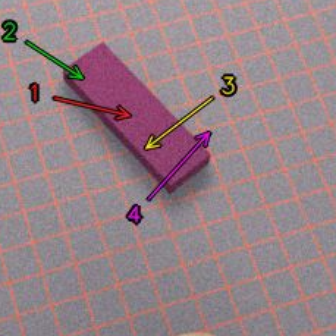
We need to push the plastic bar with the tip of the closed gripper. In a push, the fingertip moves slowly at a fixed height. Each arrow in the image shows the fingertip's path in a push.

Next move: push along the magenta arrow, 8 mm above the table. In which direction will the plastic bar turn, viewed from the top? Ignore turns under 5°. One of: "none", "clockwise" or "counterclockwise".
counterclockwise
